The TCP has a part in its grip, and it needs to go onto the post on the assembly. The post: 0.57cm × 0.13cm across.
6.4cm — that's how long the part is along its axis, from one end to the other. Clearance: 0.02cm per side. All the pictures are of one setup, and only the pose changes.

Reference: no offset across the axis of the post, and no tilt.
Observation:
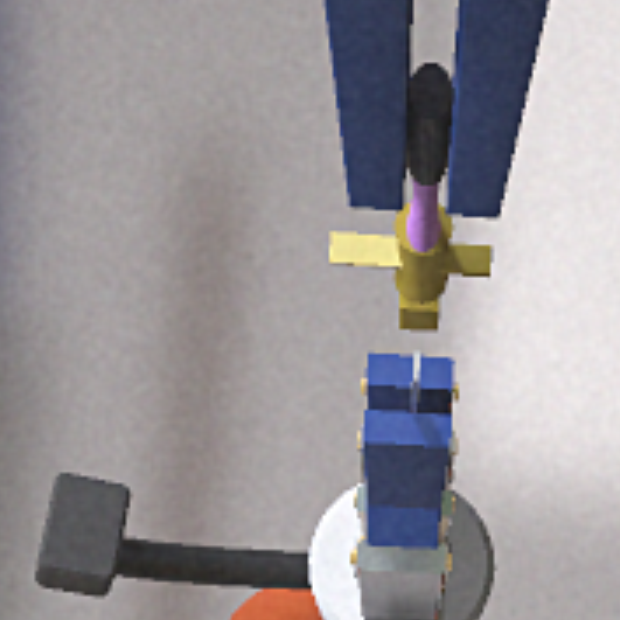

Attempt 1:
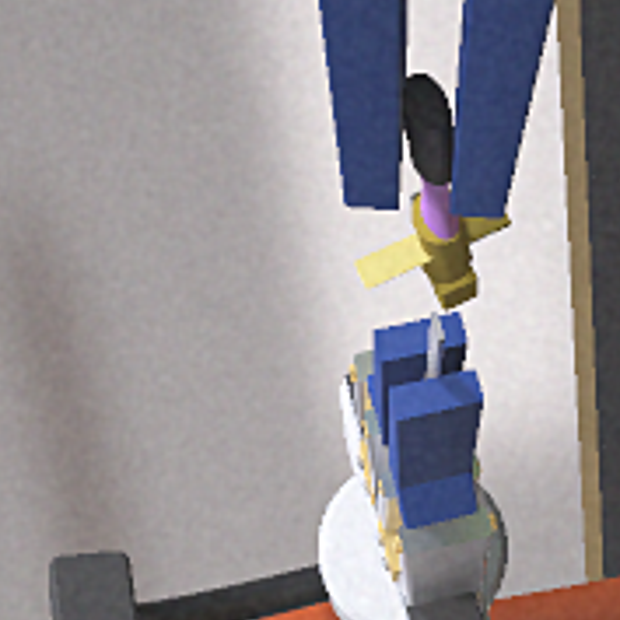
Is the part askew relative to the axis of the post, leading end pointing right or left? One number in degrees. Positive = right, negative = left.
+4
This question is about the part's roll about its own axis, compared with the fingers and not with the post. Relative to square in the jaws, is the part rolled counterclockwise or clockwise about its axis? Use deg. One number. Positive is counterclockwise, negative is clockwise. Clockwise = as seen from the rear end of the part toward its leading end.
+28
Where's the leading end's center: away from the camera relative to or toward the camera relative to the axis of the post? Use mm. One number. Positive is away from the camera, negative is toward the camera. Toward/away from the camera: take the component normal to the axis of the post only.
+0.7
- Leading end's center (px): [448, 276]
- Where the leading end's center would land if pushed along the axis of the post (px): [443, 322]

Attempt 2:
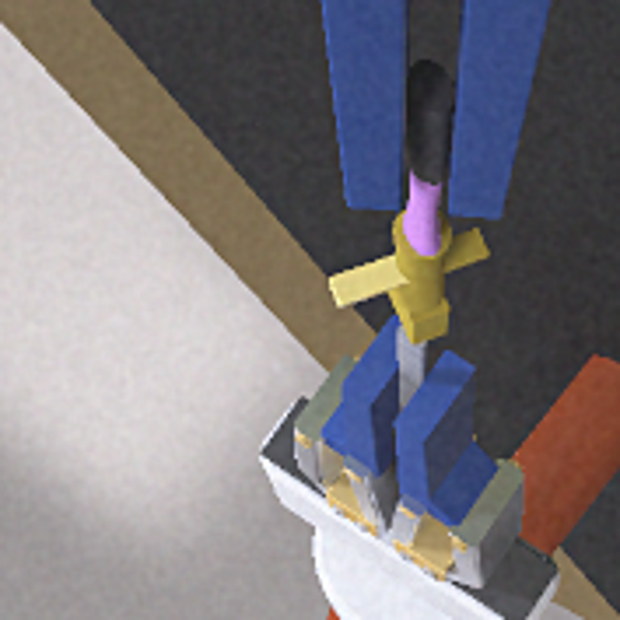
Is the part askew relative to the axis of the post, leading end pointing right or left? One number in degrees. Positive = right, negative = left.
-1
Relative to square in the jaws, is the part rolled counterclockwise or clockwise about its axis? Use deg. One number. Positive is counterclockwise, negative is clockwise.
+26
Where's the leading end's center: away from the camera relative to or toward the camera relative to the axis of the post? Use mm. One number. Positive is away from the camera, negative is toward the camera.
-0.7
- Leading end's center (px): [417, 312]
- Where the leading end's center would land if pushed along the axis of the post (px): [417, 339]
